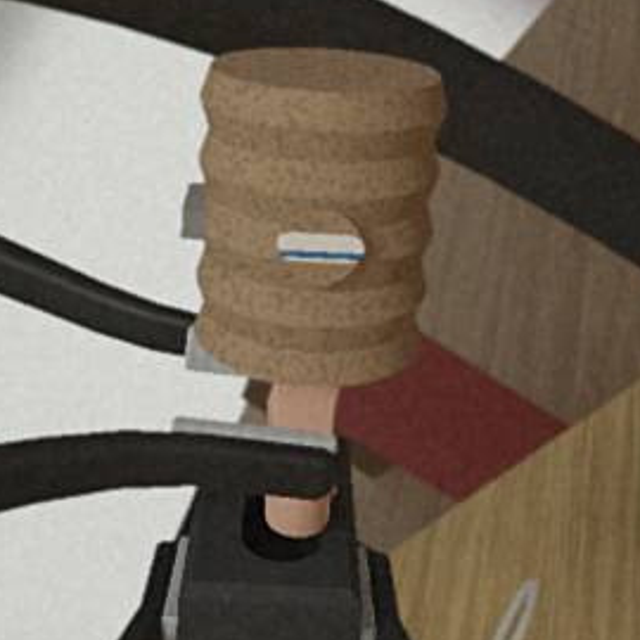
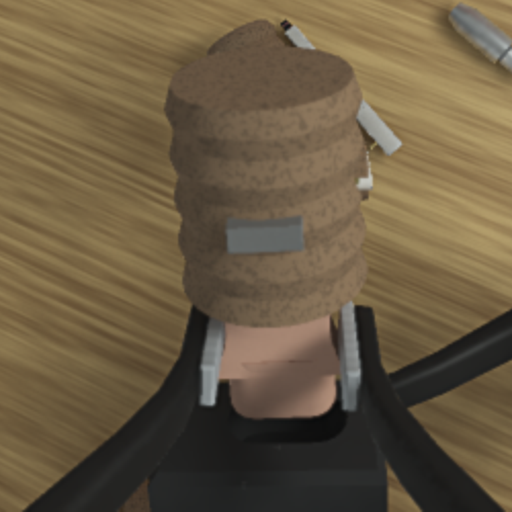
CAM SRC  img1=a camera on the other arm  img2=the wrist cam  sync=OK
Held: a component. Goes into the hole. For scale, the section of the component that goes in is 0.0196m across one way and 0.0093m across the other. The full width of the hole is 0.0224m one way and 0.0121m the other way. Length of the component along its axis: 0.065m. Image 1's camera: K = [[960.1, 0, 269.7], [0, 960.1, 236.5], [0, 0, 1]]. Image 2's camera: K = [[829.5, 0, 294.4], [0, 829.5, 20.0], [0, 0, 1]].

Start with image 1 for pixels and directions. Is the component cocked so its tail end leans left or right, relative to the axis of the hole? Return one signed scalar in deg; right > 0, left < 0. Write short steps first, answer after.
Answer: Tip at (295, 497)
50 mm back along its center line: (317, 181)
If it were straight, that would be at (313, 181)
The difference has a component of 3.3 px right
At about 7.51 px/mm, that's 3.3 / 7.51 = 0.4 mm
Its tail end leans asin(0.4 / 50) = 0° that way
Answer: 0

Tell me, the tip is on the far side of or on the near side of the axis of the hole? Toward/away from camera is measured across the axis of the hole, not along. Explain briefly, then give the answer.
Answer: Image 1: tip at (295, 497), hole at (282, 512)
Image 2: tip at (283, 399), hole at (287, 417)
Let g be the gap along the axis, d the offset away from image 1's camera, and s the offset to the right in image 1
s ≈ 1.9 mm
In image 1 it looks 2.3 mm out along the axis: 0.81 g + 0.59 d = 2.3
In image 2 it looks -0.5 mm across the axis (right is positive): -0.99 d + 0.11 s = -0.5
Solving: g = 2.3 mm, d = 0.7 mm
Answer: Far side

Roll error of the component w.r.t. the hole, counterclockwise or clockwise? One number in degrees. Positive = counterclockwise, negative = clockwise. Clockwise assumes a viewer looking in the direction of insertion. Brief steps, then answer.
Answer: Across its tip, its midline runs from (266, 496) to (325, 498)
Matched to the hole, that would run from (266, 495) to (325, 499)
So it's rolled about 1° counterclockwise
Answer: +1

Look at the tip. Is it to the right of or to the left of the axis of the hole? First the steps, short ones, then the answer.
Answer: Tip at (295, 497), hole at (282, 512)
Gap along the axis ≈ 2.4 mm
Pushed straight in, it lands at (295, 510)
Its miss has a component of 12.4 px right
Scale that way ≈ 6.59 px/mm
Offset = 12.4 / 6.59 = 1.9 mm
Answer: Right

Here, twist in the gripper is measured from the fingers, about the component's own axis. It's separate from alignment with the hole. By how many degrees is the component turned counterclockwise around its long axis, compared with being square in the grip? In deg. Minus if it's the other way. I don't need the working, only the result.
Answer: 0
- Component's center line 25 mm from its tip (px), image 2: (275, 285)
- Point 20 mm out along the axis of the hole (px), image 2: (281, 327)
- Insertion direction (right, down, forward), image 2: [0.05, 0.95, 0.30]
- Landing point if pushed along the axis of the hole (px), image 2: (284, 410)

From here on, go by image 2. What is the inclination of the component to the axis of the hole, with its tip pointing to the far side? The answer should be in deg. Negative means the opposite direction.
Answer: -1
